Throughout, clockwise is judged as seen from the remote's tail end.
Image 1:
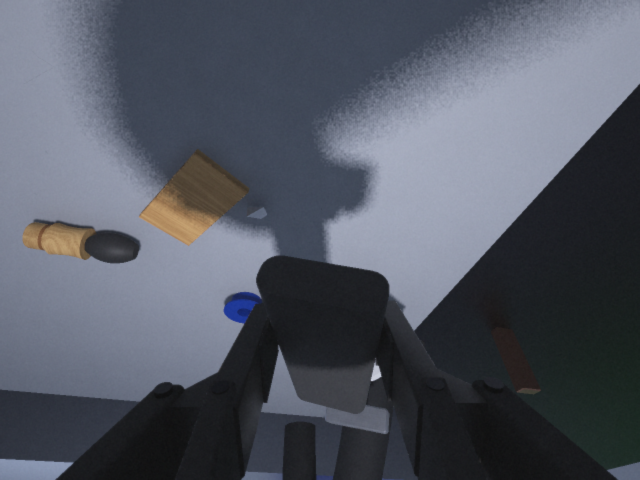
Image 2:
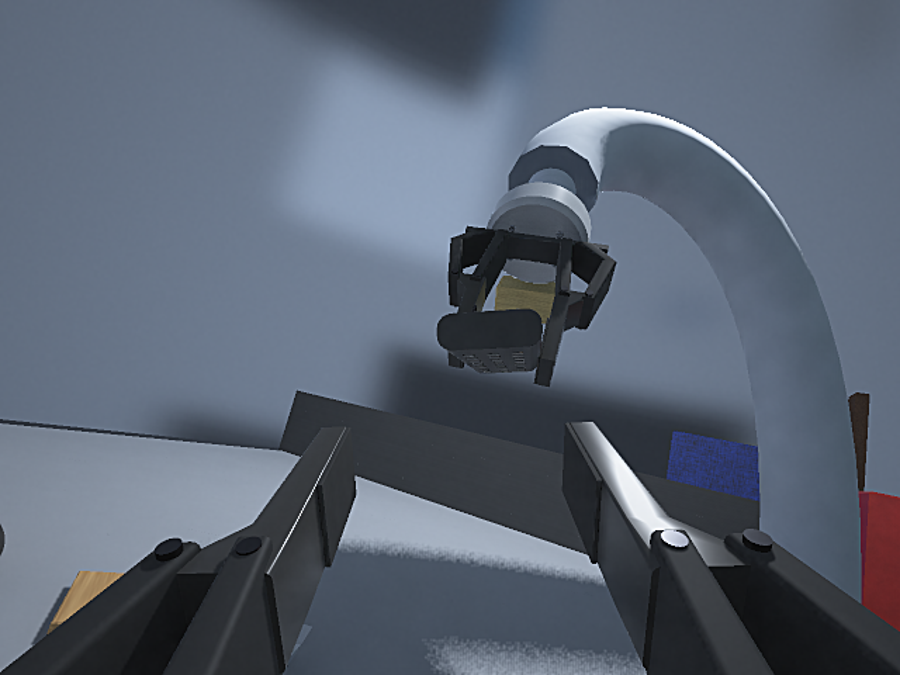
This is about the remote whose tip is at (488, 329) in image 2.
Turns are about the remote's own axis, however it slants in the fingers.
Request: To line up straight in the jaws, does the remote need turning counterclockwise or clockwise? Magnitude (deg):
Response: 15° counterclockwise

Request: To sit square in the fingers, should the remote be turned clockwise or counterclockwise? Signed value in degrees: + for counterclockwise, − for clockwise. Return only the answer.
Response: 15
